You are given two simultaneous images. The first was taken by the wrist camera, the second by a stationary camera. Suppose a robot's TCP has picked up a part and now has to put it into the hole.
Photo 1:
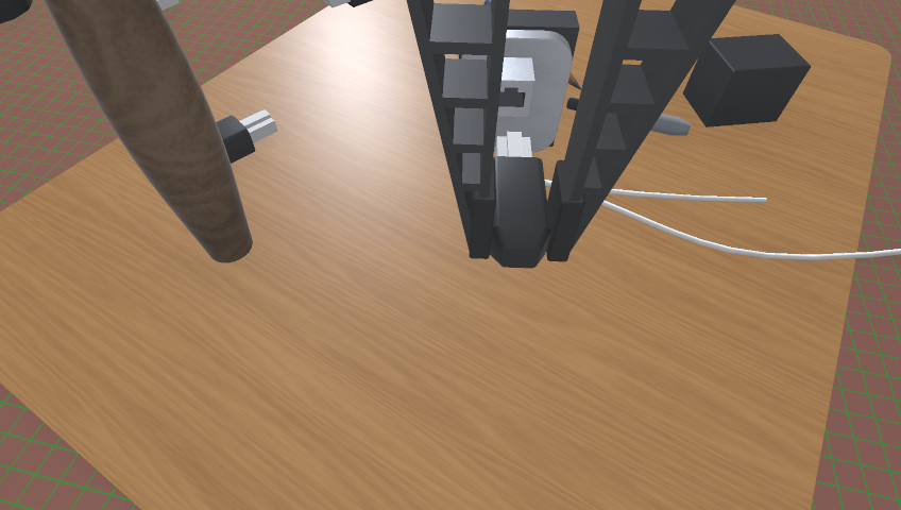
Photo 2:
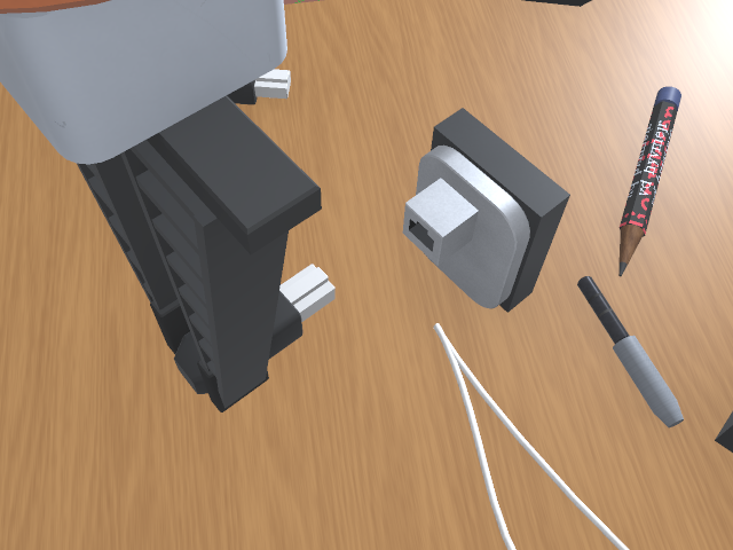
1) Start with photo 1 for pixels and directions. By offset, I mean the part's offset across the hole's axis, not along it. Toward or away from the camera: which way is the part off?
Toward the camera

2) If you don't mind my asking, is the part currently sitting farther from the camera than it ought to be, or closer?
closer

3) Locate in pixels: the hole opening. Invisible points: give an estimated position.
x=510, y=99

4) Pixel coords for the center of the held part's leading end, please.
x=512, y=143

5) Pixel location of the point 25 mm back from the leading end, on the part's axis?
x=515, y=193

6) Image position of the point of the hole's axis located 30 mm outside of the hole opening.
x=513, y=147

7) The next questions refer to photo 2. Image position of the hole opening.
x=421, y=235

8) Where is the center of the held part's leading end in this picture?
x=324, y=280

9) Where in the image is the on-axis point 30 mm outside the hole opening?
x=355, y=283

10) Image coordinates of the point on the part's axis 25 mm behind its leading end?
x=260, y=325

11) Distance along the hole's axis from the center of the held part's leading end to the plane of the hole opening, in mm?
41 mm

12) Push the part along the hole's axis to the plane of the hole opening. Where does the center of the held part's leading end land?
x=418, y=212

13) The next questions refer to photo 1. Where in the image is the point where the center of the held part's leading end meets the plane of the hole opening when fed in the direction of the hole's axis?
x=507, y=76
